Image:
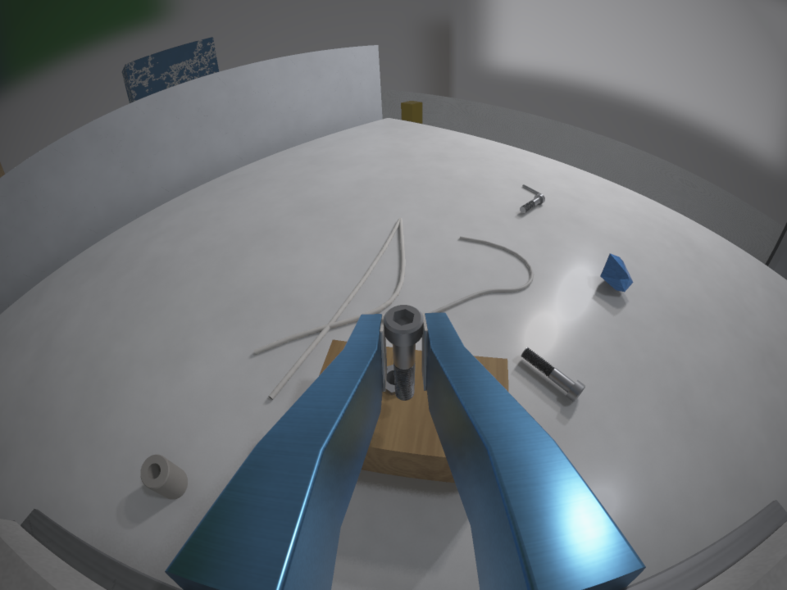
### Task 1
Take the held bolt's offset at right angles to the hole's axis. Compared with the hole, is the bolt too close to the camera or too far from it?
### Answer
Too close

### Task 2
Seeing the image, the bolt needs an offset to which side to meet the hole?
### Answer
The left
